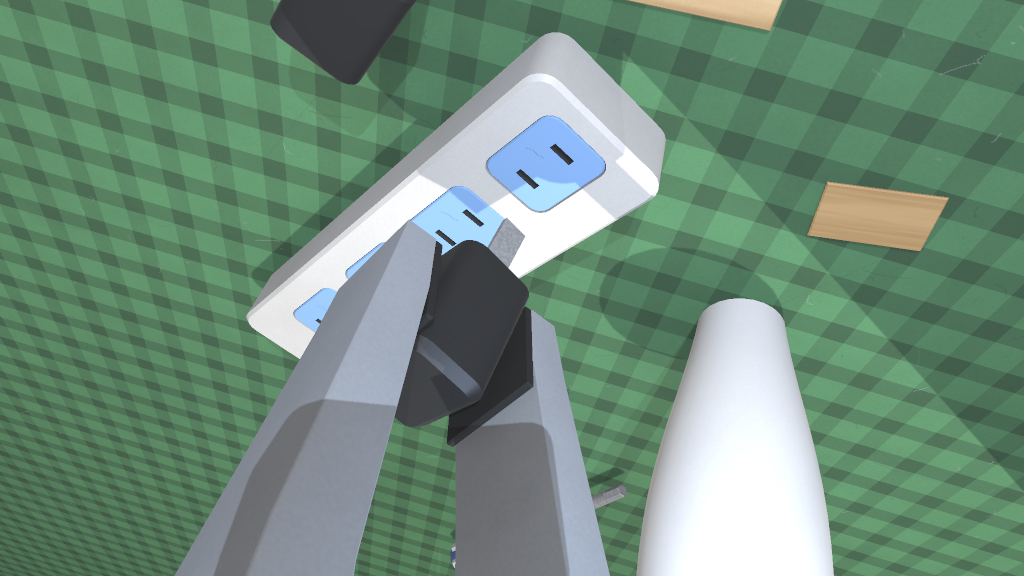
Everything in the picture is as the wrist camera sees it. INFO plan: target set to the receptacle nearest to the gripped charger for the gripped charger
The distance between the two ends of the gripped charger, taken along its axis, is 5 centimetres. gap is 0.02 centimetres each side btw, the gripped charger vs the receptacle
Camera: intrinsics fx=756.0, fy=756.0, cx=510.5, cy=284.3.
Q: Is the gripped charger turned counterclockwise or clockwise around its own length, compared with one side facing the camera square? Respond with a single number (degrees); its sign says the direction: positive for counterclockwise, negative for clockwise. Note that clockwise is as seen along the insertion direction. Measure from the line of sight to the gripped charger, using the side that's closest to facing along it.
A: -20
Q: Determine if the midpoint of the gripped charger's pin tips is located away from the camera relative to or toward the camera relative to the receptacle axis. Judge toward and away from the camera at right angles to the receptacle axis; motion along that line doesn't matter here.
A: Away
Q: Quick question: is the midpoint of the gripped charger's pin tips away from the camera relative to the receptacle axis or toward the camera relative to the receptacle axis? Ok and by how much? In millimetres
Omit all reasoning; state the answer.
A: Away, 7 mm
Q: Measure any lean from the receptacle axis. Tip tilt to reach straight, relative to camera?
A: 3° toward the camera.
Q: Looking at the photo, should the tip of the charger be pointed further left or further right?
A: It should be pointed further left.
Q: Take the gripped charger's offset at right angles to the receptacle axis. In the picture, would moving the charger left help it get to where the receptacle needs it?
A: No
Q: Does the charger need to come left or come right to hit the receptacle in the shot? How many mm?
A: Right, 5 mm
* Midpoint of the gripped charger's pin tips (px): x=497, y=238
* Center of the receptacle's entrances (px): x=544, y=167
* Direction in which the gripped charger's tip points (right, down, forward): [0.32, -0.63, 0.70]
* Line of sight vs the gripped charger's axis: 43°
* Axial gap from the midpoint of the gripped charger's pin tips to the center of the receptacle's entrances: 22 mm
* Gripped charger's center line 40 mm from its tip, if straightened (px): x=450, y=370
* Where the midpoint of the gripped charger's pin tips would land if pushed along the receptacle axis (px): x=517, y=180
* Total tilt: 8°
